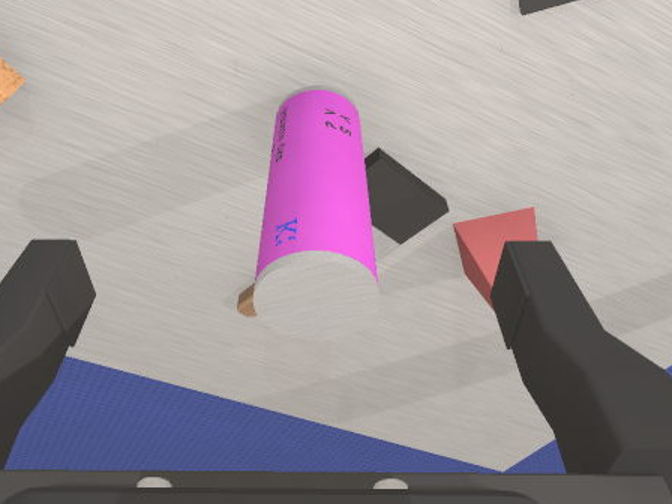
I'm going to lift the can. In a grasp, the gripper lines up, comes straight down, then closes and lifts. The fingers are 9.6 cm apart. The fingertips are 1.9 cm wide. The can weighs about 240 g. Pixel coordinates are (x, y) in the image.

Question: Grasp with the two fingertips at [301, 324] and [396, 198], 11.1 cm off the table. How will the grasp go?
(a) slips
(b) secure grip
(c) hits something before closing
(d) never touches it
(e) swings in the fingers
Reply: b
